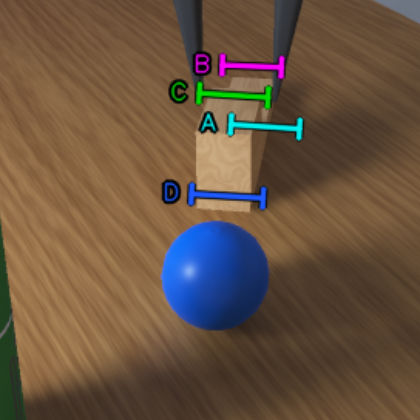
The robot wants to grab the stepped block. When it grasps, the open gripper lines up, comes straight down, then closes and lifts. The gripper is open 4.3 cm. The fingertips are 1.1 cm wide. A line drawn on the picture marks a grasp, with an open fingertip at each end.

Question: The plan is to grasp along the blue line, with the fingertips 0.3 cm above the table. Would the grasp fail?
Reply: No.
